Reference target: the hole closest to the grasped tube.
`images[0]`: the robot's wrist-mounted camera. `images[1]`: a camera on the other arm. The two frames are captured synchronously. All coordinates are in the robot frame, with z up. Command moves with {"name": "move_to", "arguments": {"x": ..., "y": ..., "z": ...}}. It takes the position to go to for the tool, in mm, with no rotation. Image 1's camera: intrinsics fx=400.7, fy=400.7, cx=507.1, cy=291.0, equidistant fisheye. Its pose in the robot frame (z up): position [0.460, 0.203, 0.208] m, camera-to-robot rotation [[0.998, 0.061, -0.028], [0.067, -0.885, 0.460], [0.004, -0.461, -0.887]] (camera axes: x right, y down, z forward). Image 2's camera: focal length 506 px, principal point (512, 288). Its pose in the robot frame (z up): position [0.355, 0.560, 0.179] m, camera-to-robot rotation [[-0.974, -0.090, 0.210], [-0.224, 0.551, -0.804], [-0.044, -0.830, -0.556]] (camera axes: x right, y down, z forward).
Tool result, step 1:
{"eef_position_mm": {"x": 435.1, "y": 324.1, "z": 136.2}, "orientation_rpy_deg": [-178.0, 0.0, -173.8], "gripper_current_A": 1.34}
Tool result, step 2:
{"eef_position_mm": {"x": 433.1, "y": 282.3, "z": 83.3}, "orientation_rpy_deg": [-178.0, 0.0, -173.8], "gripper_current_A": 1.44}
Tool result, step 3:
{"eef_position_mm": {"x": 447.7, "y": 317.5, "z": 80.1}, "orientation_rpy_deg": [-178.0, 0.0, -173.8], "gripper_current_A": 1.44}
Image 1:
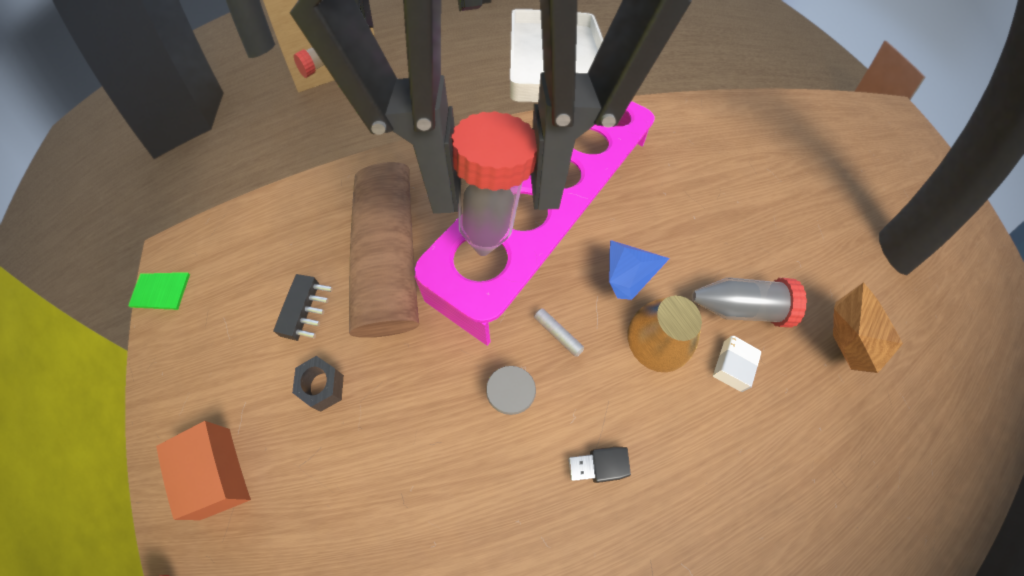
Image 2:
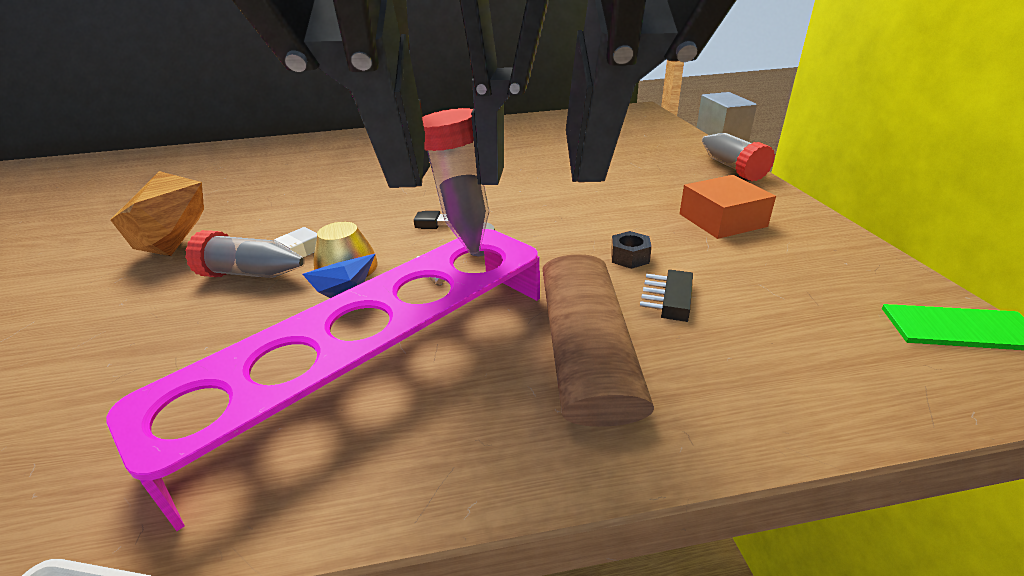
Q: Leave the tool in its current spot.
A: {"name": "move_to", "arguments": {"x": 447.7, "y": 317.5, "z": 80.1}}
